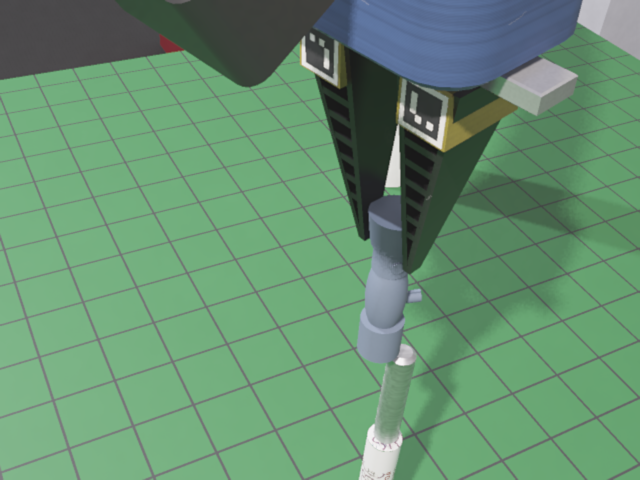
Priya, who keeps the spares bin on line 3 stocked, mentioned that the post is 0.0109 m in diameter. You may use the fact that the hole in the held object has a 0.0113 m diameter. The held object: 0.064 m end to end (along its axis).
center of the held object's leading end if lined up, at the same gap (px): (404, 344)
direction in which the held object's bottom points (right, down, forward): [-0.05, 0.77, 0.64]
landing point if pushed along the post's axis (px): (377, 354)
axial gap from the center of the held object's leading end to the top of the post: 3.9 mm

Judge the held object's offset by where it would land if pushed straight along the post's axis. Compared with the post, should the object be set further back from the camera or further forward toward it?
Further back

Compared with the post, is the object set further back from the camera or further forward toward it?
Further forward
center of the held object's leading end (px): (378, 347)

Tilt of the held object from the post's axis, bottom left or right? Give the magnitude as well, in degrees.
right, 1°
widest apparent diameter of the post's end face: 19 px
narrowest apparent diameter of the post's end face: 14 px
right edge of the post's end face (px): (412, 353)
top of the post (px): (403, 351)
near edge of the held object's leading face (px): (375, 363)
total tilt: 1°
